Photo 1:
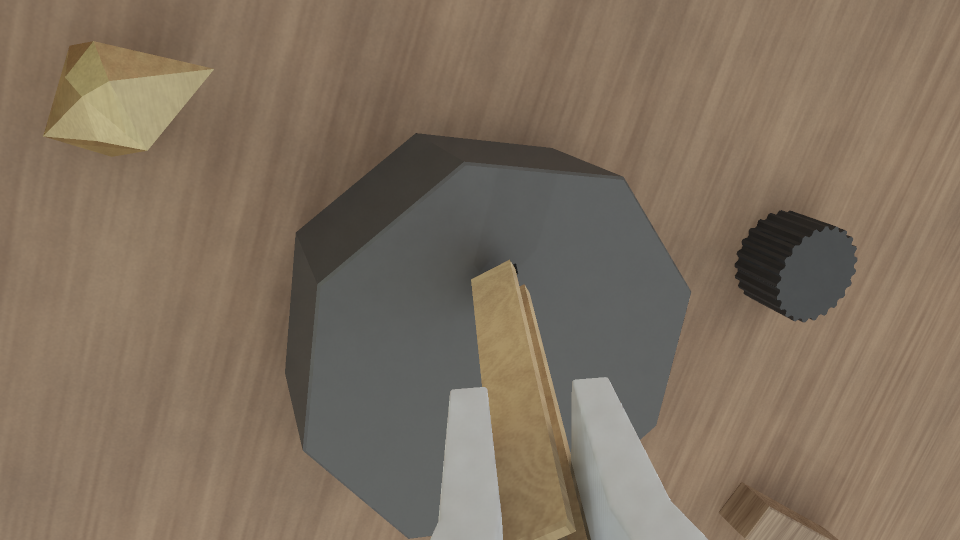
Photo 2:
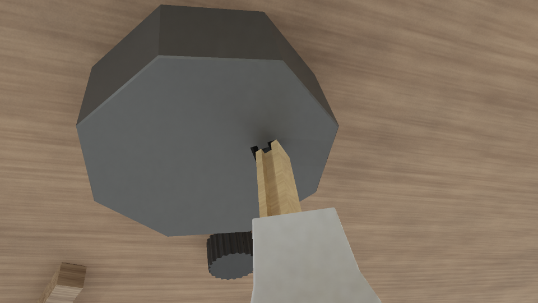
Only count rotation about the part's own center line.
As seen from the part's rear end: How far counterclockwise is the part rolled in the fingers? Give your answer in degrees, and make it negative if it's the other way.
+26
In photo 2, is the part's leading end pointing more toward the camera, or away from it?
Away
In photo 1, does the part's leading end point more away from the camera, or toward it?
Away
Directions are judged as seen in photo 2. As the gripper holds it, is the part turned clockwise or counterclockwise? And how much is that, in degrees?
Counterclockwise, 26 degrees
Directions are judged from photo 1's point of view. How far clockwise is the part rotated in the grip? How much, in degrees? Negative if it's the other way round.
-26
